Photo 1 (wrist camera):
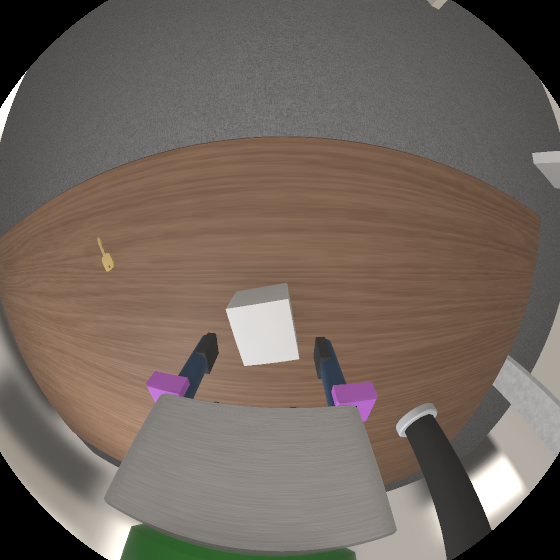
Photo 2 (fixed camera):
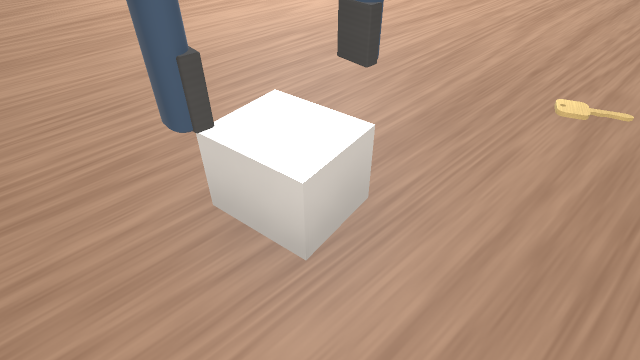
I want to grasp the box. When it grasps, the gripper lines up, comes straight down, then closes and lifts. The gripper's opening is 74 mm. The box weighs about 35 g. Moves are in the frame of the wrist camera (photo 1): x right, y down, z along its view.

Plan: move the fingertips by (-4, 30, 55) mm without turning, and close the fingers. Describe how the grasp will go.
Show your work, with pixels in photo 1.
Open fingertips: (230, 354) and (301, 357)
Their height above the table: 23 mm
Way in: clear.
The fingers overlap it by 21 mm from their tips.
They only catch its edge, so the first finger pushes it aside.
Answer: A finger catches its edge, and pushes it aside.
